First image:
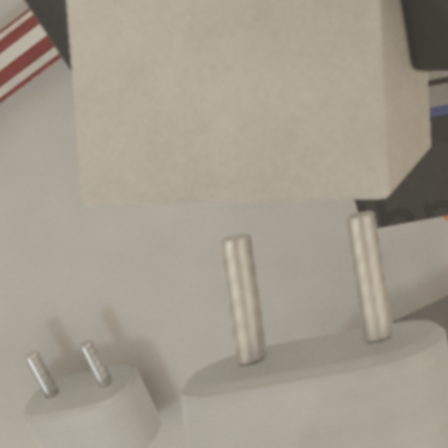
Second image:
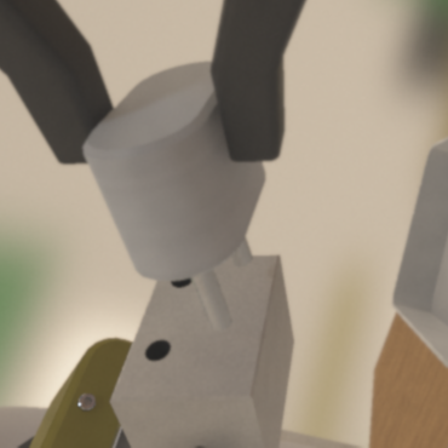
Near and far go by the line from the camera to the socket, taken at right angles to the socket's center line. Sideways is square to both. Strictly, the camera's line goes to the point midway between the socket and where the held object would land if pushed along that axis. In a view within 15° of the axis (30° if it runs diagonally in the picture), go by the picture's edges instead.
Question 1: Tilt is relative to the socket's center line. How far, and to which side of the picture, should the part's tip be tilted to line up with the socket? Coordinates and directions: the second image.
5° to the left

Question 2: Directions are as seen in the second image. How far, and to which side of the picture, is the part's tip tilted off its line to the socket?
5° to the right

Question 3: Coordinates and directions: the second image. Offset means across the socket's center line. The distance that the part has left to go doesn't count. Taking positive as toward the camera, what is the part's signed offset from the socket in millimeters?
+8.7 mm

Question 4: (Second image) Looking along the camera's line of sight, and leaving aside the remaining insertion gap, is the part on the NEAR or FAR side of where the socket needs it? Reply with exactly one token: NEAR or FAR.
NEAR

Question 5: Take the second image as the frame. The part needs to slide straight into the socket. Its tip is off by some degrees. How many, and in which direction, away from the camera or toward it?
12 degrees, toward the camera.

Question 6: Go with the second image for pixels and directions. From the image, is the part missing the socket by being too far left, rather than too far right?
No

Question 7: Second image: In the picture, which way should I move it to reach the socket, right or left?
left
